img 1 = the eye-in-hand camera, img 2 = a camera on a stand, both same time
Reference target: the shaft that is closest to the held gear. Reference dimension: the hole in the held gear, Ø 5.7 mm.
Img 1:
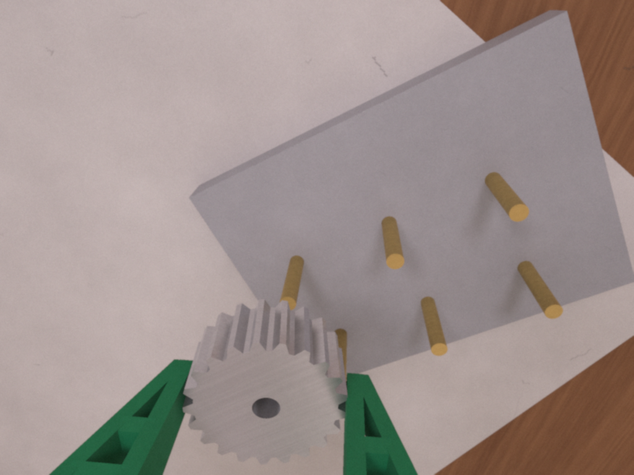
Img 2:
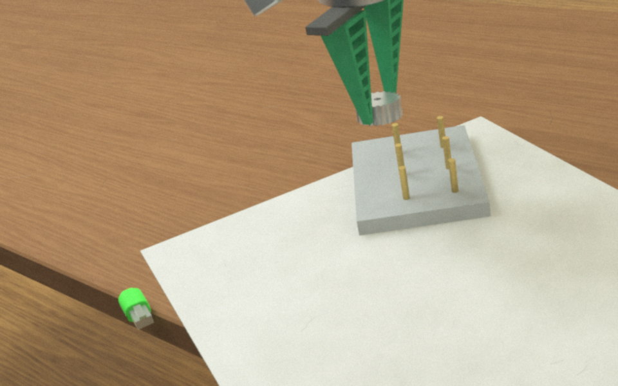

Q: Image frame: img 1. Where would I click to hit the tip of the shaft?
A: [287, 303]

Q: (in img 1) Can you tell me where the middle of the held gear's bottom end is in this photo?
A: [270, 359]

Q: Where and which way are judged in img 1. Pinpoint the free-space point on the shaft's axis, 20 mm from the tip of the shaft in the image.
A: [278, 345]

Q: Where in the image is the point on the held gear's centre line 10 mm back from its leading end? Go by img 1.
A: [267, 392]

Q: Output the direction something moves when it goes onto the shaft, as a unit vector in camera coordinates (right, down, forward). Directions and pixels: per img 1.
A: [0.07, -0.46, 0.89]

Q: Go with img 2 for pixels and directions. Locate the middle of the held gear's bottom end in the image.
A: [379, 117]

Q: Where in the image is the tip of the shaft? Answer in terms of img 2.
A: [401, 167]

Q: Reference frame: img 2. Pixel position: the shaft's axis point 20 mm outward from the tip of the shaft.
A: [398, 143]

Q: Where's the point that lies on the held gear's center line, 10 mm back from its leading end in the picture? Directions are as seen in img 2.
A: [378, 104]

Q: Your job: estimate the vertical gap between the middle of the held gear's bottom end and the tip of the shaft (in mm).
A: 39.5 mm

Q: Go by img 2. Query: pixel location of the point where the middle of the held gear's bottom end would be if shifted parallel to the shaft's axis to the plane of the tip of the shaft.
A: [387, 165]

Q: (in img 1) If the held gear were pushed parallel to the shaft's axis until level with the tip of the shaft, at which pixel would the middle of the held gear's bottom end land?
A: [291, 270]

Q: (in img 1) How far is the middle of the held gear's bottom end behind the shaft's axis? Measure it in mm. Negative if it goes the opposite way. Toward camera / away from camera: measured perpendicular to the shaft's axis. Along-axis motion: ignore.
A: -12.4

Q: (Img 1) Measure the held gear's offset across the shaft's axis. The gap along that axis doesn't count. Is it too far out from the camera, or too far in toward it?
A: Too far in toward the camera, 12.4 mm.

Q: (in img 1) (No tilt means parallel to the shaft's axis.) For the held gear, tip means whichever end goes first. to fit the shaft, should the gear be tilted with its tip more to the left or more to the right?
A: right

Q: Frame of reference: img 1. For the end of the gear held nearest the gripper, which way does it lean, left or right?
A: right

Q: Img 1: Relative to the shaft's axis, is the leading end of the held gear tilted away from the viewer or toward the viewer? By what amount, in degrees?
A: away, 2°

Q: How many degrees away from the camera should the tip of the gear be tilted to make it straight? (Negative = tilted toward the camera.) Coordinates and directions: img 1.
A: -2°
